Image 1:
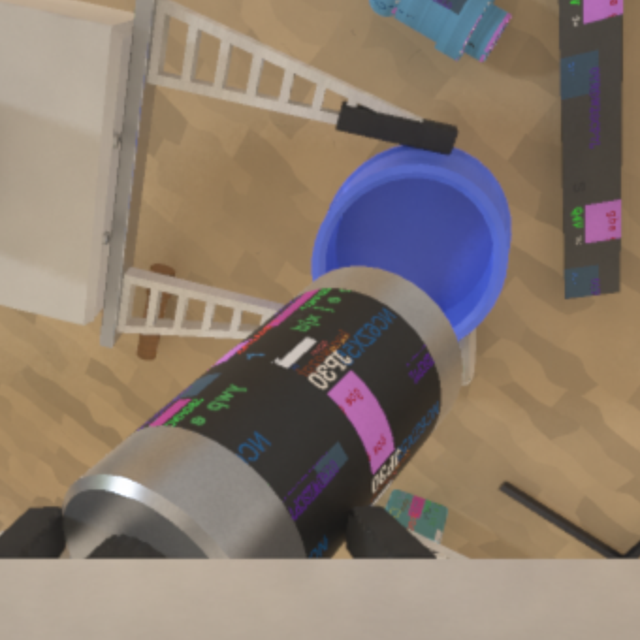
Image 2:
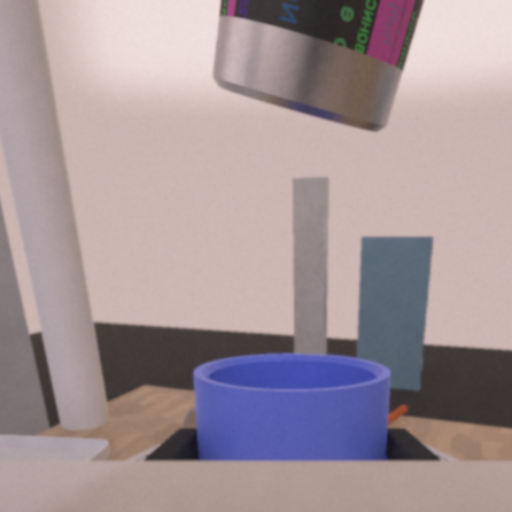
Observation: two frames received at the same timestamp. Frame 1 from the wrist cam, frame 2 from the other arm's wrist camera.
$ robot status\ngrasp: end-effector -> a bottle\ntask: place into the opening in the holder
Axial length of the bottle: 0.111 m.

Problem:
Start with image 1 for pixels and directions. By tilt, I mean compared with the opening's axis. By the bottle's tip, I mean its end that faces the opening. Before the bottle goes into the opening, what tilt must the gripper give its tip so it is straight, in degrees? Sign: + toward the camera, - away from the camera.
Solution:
-13°
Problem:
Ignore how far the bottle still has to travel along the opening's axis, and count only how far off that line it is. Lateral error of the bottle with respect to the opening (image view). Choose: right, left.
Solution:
Left
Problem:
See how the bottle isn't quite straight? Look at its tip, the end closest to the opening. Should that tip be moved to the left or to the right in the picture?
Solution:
Left
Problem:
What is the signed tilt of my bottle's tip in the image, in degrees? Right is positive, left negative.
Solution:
17°
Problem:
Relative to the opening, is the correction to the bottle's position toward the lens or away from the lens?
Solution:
Toward the lens
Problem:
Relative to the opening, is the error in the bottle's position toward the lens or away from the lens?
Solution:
Away from the lens
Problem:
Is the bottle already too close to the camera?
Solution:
No
